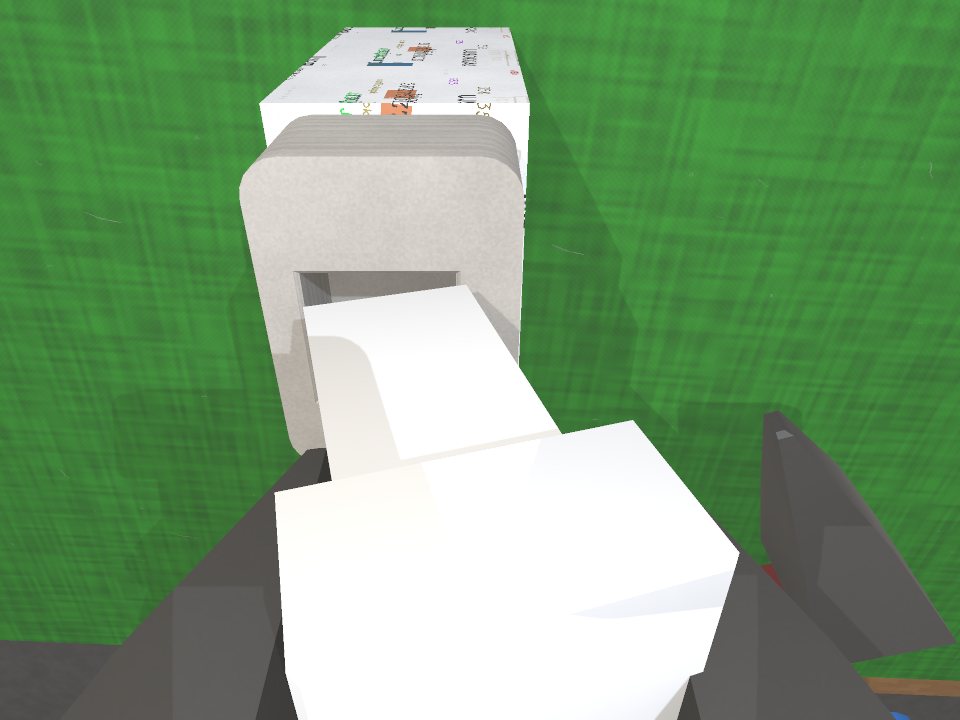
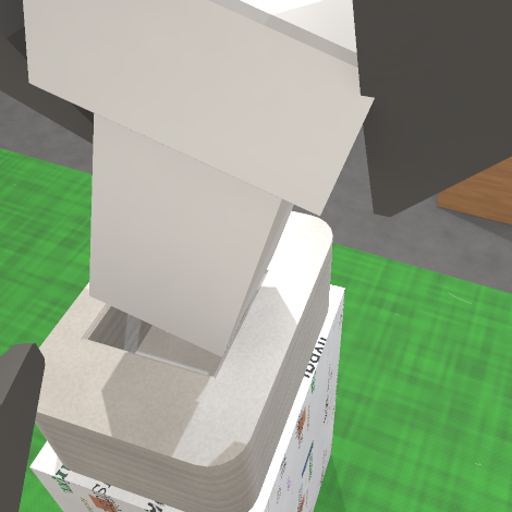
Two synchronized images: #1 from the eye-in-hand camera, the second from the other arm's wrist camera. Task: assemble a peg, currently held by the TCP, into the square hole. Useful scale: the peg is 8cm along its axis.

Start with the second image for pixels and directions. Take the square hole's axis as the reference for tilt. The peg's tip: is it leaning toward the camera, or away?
away
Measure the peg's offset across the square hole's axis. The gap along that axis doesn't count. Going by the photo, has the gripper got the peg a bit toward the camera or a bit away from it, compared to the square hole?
A bit toward the camera, 1.1 mm.
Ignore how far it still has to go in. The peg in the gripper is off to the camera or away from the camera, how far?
To the camera, 1.1 mm.
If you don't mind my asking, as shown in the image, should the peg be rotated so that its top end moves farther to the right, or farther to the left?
Its top end should move 14° farther to the left.
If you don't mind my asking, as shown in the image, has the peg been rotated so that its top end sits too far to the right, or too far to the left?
Its top end sits 14° too far to the right.
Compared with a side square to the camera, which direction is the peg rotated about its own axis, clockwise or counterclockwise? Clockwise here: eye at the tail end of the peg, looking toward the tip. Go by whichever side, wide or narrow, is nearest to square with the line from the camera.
Clockwise
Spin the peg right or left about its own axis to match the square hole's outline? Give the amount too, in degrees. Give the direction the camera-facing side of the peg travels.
0°
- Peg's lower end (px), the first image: [392, 364]
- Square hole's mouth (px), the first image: [383, 341]
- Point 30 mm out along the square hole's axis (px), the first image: [363, 429]
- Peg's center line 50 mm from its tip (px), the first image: [455, 541]
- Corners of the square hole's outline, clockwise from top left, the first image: [298, 275], [455, 275], [458, 400], [319, 400]
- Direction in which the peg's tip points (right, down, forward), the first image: [-0.29, -0.52, 0.81]
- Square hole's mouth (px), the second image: [179, 302]
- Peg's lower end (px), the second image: [187, 275]
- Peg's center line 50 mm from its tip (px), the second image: [227, 106]
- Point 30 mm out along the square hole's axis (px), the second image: [158, 213]
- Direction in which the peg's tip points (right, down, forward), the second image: [-0.27, 0.61, 0.75]
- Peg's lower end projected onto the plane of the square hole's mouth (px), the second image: [193, 303]
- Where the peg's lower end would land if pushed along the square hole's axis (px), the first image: [397, 337]
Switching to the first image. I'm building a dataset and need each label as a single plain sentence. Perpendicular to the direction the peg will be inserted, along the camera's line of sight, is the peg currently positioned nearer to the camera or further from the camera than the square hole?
It is positioned nearer to the camera.
